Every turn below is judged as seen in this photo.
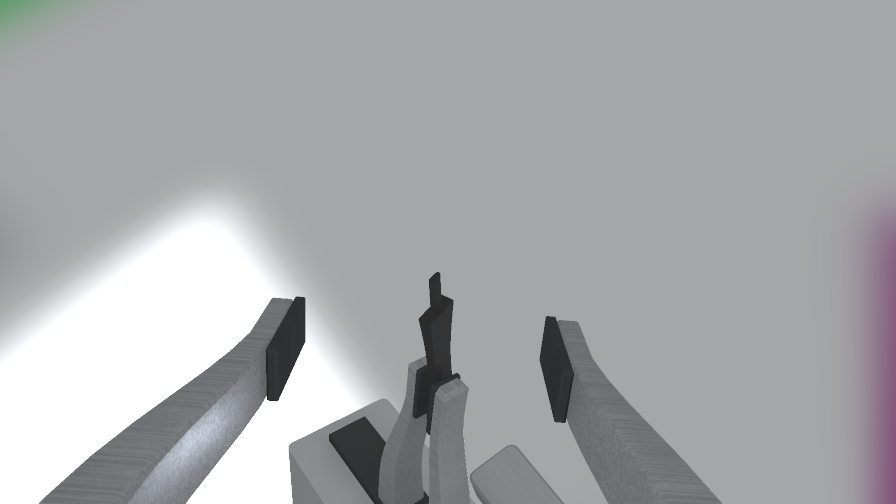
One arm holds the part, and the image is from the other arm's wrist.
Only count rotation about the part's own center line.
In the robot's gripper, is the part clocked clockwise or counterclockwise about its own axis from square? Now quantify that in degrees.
counterclockwise, 18 degrees

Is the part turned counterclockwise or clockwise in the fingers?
counterclockwise
